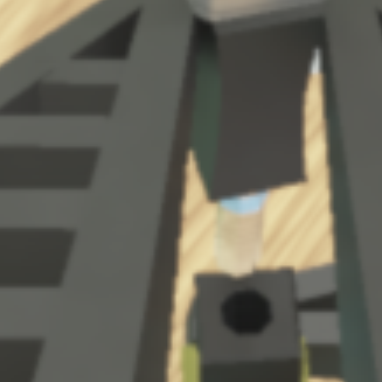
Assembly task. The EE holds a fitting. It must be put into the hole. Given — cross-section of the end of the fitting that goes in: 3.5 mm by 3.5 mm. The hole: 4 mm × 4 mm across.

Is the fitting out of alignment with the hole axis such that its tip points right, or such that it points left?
Left
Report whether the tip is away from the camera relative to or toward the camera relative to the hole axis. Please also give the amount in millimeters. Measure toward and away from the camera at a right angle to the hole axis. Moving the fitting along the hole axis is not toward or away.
Away, 3.5 mm
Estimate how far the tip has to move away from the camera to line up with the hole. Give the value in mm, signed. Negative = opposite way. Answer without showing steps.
-3.5
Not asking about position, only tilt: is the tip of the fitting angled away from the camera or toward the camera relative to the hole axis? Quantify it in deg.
Toward, 2 deg
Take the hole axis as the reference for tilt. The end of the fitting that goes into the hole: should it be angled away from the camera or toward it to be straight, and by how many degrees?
Away from the camera, 2°
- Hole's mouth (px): [246, 311]
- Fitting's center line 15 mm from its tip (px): [246, 137]
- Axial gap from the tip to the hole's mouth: 2.2 mm
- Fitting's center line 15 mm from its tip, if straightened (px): [235, 142]
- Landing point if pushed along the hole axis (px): [237, 272]
